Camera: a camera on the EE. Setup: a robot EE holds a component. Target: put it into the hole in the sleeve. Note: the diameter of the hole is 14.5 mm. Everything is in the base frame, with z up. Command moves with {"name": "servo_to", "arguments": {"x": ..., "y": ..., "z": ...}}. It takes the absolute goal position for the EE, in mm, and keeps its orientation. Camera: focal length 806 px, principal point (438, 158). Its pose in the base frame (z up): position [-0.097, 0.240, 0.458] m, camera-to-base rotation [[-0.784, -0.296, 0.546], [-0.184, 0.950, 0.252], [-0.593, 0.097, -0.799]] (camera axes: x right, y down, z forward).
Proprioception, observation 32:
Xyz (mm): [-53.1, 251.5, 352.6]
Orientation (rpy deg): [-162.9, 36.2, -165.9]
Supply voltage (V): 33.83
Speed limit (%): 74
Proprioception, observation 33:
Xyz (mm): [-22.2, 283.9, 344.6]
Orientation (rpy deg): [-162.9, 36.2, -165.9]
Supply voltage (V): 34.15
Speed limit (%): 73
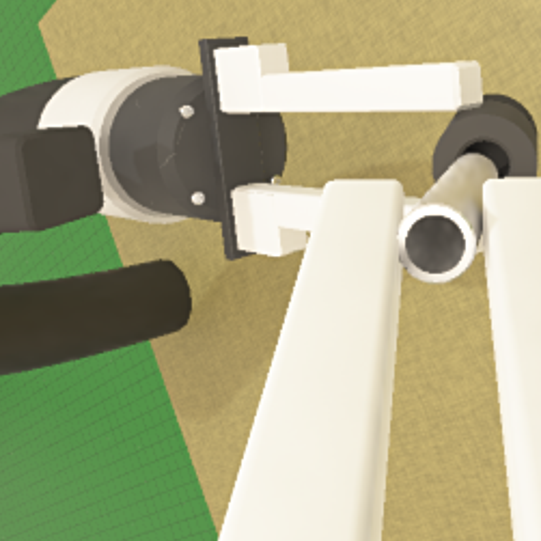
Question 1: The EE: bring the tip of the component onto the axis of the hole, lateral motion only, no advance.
{"name": "servo_to", "arguments": {"x": -23.6, "y": 286.0, "z": 343.9}}
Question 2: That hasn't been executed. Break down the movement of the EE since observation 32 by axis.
[30.9, 32.4, -8.0]
